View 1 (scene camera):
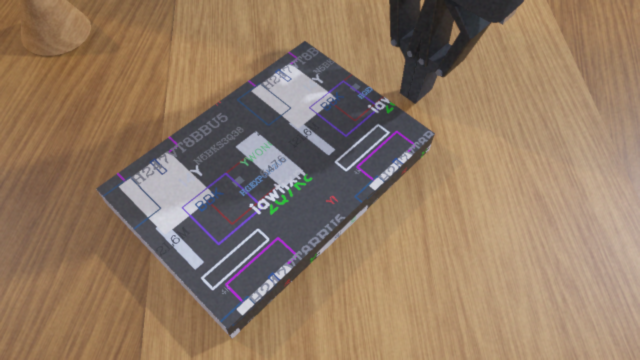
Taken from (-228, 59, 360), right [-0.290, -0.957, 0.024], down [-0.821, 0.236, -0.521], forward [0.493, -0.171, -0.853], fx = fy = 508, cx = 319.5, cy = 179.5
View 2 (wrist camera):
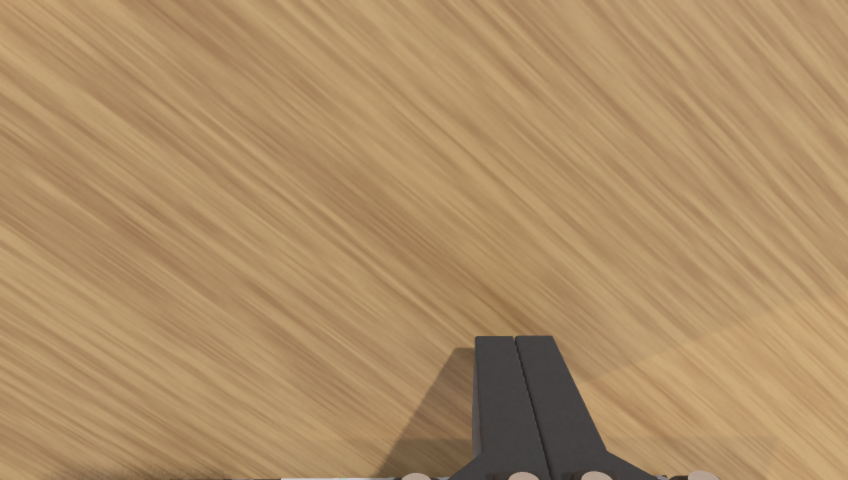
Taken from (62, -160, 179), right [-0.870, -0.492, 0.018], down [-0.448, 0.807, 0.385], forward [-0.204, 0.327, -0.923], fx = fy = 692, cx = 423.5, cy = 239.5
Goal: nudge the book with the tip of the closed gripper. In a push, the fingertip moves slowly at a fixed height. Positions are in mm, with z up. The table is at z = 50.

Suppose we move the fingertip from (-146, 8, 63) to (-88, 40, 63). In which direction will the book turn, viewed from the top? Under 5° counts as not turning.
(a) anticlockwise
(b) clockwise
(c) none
b
